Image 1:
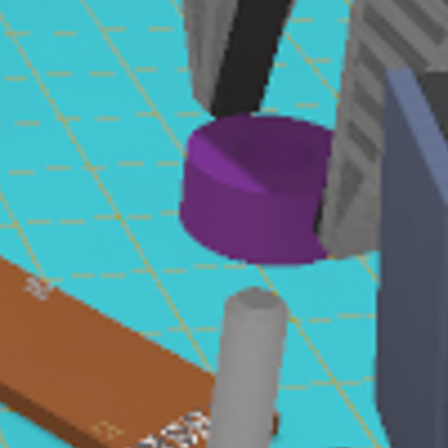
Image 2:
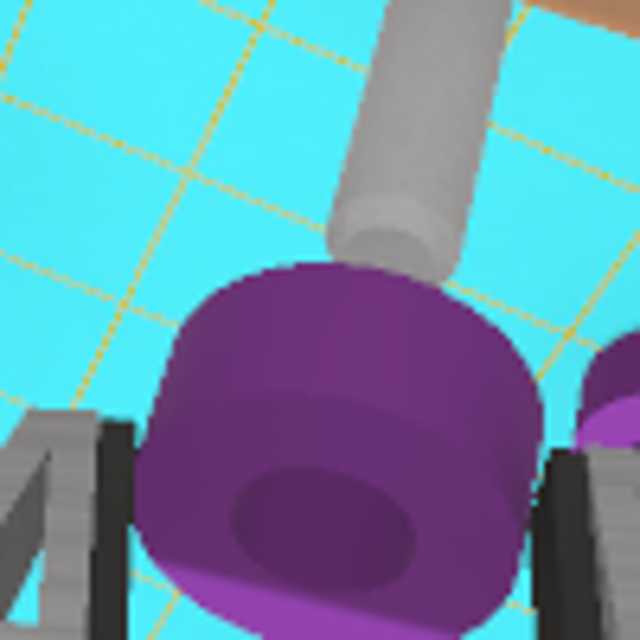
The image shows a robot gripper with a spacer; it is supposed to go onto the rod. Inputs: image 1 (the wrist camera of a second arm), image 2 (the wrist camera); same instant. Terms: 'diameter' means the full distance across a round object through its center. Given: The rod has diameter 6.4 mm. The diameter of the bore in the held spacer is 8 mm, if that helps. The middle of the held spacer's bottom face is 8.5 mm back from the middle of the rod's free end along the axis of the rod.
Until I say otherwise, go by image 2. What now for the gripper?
It's lined up and straight, so push it straight on.
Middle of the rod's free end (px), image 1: [258, 298]
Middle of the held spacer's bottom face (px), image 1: [264, 224]
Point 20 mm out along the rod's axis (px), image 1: [283, 118]
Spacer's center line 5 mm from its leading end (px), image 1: [270, 179]
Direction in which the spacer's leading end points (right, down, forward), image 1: [-0.06, 0.86, 0.50]
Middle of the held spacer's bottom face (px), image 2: [356, 398]
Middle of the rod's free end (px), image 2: [388, 261]
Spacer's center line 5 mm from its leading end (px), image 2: [335, 482]
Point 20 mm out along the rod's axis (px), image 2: [307, 589]
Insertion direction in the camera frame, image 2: [0.24, -0.74, 0.63]
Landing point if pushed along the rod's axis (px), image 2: [387, 268]
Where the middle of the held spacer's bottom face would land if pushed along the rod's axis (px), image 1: [254, 299]
